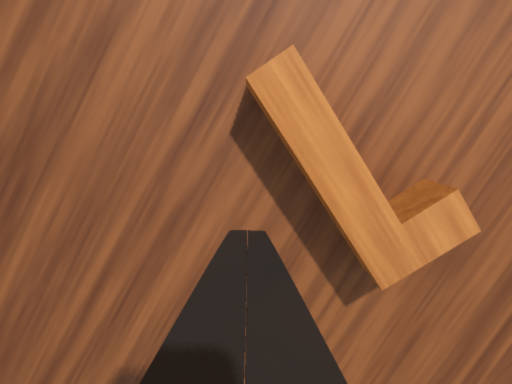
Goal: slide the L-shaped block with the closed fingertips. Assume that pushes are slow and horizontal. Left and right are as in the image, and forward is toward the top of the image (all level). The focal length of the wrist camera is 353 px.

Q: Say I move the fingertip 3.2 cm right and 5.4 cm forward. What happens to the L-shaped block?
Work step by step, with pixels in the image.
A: The push goes from (247, 234) to (327, 102).
In the image, it goes mostly up.
The center of mass is at (351, 181).
The push's line passes left of the center of mass.
Pushing up, left of the center of mass, turns it clockwise.
Answer: It slides, and turns clockwise by about 30° (seen from above).

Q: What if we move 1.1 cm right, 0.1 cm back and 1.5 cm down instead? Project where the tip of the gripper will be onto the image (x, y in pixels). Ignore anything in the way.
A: (272, 226)

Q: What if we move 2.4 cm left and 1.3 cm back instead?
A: (192, 264)

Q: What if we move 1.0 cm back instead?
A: (246, 255)

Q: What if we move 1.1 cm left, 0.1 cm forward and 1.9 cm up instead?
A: (217, 247)
